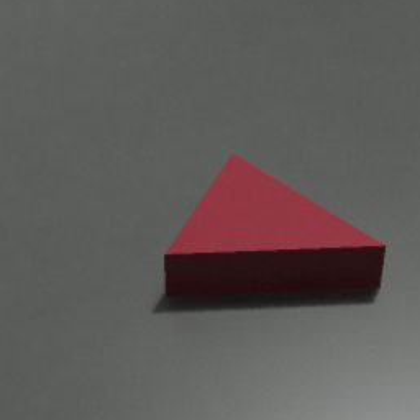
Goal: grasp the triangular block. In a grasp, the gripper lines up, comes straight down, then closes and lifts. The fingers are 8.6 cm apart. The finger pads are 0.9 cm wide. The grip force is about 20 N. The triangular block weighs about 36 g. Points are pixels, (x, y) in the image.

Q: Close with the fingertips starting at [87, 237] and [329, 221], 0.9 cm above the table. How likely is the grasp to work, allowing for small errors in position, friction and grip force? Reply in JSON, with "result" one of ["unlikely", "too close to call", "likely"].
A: {"result": "too close to call"}
